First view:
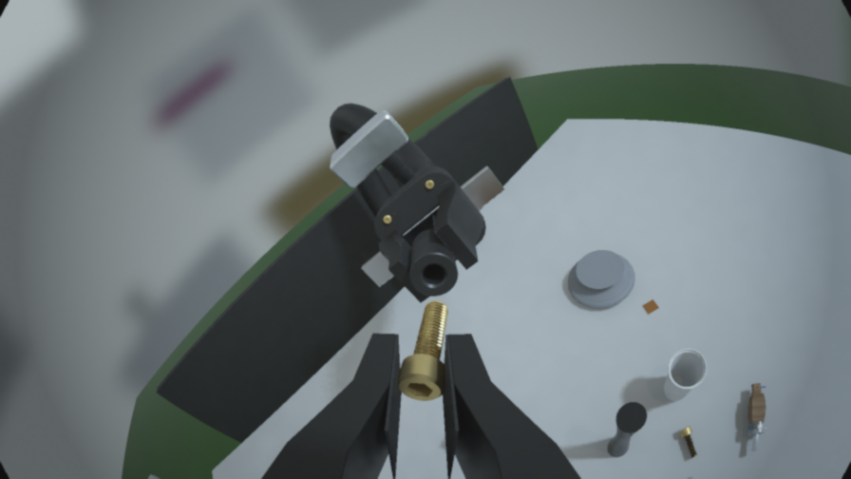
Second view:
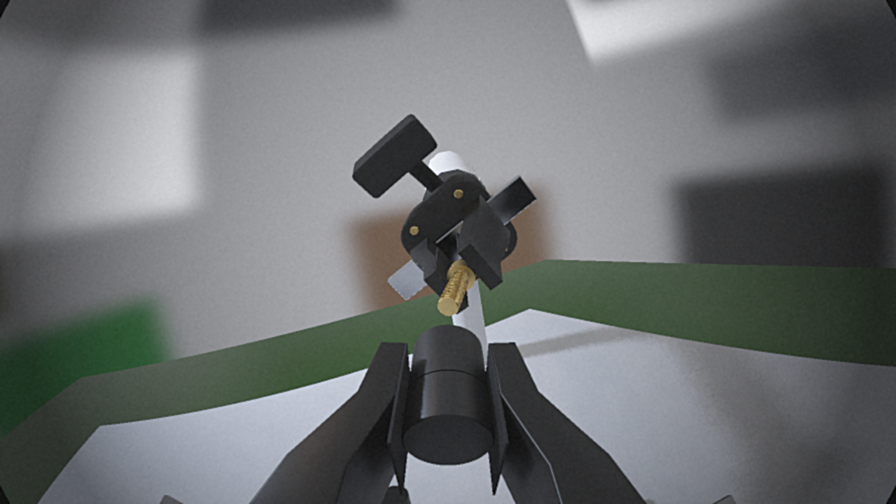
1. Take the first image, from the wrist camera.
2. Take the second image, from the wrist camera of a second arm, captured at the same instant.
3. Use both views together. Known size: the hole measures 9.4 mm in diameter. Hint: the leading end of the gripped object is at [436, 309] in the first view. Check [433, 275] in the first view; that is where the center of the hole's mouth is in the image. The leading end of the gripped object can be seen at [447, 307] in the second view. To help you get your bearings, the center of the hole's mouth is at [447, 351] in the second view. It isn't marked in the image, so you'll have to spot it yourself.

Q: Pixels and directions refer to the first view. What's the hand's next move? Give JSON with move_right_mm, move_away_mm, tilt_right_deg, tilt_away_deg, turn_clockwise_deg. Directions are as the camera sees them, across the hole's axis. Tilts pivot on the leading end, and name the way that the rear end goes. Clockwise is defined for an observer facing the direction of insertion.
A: {"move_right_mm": -0.1, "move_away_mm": 0.1, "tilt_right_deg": 10, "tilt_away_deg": -8, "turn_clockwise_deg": 0}
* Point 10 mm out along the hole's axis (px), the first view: [434, 287]
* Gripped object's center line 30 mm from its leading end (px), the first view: [421, 382]
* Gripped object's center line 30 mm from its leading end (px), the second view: [462, 273]
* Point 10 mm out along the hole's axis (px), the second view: [447, 332]
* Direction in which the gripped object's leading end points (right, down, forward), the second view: [-0.22, 0.34, -0.91]
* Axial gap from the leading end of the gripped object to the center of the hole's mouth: 25.7 mm
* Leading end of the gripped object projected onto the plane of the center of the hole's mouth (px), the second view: [447, 351]
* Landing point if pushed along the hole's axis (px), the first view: [434, 275]
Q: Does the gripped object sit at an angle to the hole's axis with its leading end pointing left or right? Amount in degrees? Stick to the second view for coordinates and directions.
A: Left, 13°
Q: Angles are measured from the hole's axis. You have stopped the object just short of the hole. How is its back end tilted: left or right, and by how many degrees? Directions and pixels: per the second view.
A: Right, 13°
